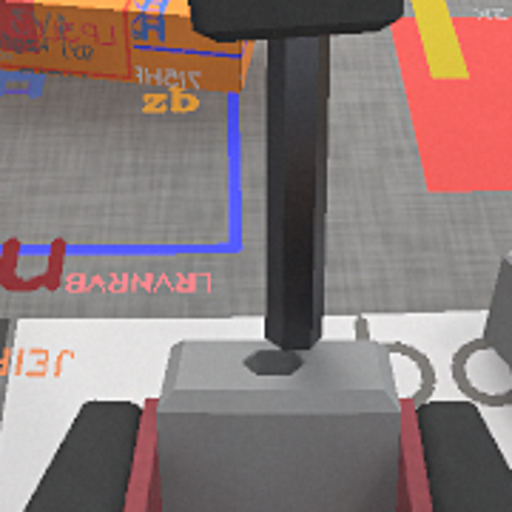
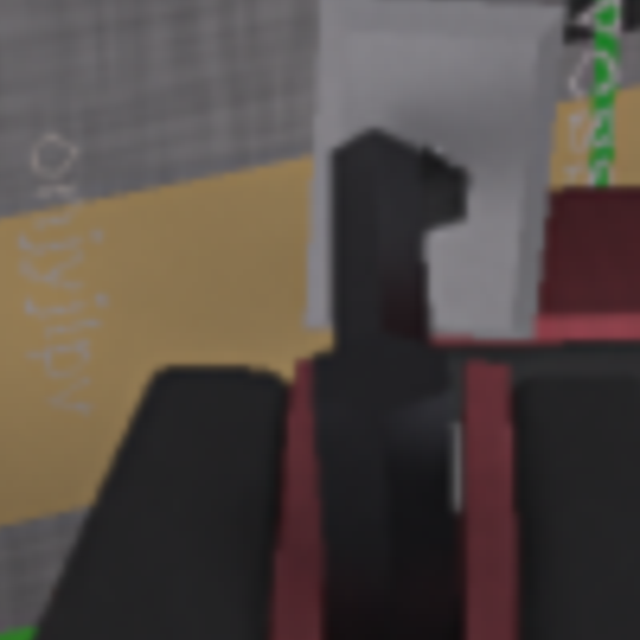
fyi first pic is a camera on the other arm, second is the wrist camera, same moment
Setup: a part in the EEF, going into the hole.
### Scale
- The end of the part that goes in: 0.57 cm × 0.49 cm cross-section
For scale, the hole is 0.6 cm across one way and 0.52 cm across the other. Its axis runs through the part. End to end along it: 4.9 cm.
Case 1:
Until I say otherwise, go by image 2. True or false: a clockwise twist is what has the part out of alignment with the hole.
False
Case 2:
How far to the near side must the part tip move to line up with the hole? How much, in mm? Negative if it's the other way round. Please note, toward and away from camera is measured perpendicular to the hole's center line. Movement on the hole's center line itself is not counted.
-2.1
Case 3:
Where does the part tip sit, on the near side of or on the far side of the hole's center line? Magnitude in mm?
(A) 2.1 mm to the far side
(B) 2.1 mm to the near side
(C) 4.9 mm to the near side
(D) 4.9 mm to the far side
B
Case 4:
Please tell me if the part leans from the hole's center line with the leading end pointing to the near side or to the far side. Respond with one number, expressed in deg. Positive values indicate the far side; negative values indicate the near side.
1
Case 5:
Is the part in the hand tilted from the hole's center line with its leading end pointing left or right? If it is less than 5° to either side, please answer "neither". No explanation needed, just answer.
neither
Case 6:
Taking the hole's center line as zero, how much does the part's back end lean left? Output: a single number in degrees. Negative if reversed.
-2
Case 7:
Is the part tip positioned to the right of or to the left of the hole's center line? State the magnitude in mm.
Left, 2.8 mm
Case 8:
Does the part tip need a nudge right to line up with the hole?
Yes
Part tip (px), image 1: (294,340)
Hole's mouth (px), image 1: (273,362)
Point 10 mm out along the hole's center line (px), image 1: (273,265)
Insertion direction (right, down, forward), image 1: [0.00, 0.97, 0.25]
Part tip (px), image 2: (375,168)
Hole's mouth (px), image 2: (423,194)
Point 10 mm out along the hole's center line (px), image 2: (424,284)
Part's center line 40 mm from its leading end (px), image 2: (394,612)
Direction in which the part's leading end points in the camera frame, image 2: [-0.05, -0.32, 0.94]
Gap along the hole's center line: 0.9 mm
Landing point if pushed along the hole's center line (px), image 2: (375,160)
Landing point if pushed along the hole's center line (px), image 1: (294,348)
